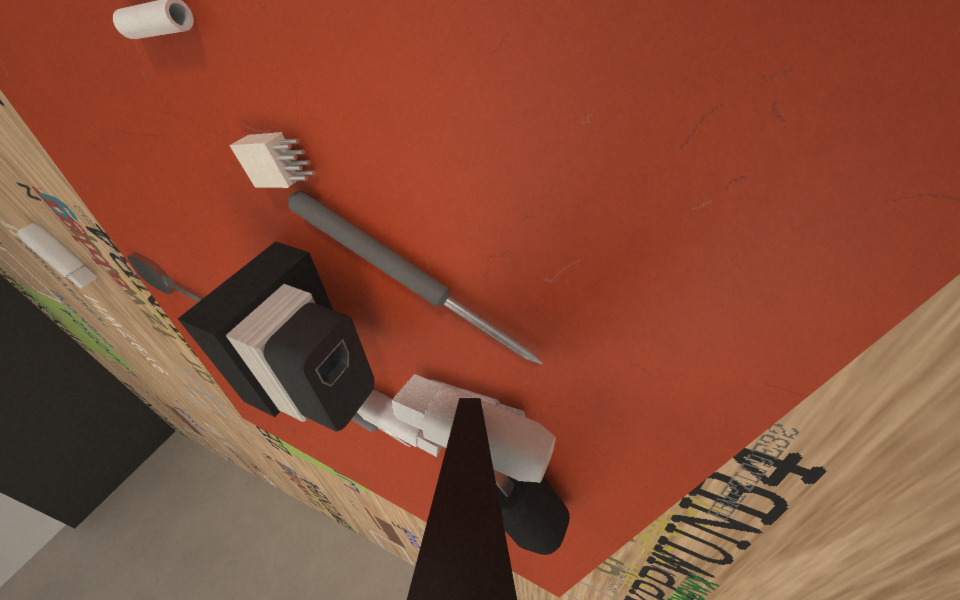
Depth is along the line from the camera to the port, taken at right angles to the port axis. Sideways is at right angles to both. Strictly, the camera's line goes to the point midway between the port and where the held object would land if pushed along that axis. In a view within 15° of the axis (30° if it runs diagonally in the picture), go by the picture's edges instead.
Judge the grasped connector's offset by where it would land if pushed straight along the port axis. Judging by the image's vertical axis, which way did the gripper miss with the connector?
Down
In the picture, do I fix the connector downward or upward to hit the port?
Fix it upward in the picture.
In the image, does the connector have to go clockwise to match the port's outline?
No.
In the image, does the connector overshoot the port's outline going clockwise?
Yes.
